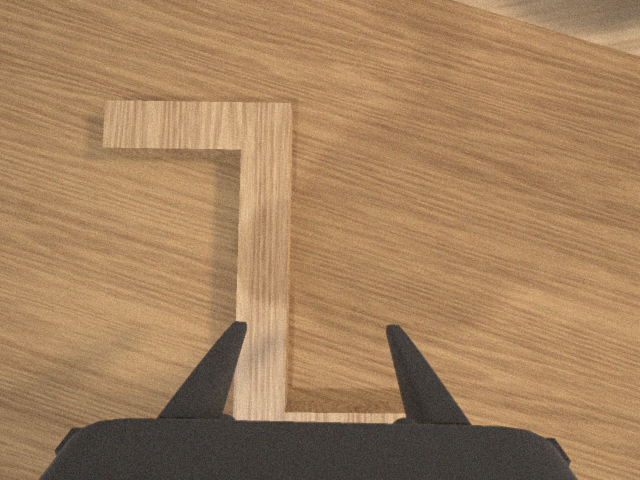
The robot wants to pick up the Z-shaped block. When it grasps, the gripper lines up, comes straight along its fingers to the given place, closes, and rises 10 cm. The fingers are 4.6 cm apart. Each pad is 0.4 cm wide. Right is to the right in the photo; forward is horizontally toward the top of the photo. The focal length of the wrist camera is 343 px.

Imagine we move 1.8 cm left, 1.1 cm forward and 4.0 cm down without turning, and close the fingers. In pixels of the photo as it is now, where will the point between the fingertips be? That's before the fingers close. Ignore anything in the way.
(277, 287)

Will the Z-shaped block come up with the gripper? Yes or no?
Yes

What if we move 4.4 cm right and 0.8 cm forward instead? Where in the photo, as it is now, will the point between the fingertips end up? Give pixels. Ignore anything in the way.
(449, 303)

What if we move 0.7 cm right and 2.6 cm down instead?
(333, 315)

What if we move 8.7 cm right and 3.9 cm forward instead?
(573, 211)

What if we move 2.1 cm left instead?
(253, 327)

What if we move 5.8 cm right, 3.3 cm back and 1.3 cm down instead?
(477, 414)

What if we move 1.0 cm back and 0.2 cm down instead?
(316, 358)
